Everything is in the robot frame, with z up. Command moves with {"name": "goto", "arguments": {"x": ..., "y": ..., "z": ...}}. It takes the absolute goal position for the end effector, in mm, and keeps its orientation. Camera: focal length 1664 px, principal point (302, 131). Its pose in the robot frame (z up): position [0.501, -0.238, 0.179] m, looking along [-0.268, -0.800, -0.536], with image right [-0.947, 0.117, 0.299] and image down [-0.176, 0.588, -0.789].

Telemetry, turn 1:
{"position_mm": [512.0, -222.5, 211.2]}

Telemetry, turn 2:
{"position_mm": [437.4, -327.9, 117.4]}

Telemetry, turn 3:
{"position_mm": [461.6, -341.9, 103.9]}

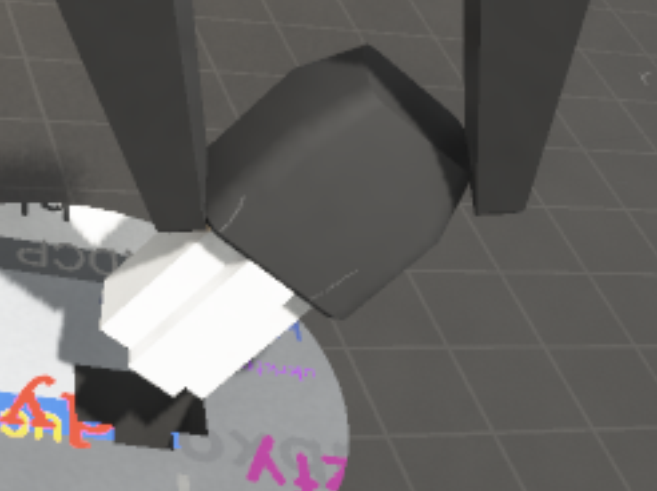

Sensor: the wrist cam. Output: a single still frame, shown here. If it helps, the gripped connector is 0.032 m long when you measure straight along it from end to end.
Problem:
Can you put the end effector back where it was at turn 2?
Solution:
{"name": "goto", "arguments": {"x": 437.4, "y": -327.9, "z": 117.4}}

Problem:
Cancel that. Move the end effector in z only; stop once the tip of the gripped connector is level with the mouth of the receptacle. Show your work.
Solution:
Now at [461.6, -341.9, 103.9]
Move by [0.0, 0.0, -7.9]
x: 461.6 + 0.0 = 461.6
y: -341.9 + 0.0 = -341.9
z: 103.9 - 7.9 = 96.0
So: {"name": "goto", "arguments": {"x": 461.6, "y": -341.9, "z": 96.0}}

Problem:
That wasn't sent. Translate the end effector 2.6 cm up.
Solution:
{"name": "goto", "arguments": {"x": 461.6, "y": -341.9, "z": 129.9}}
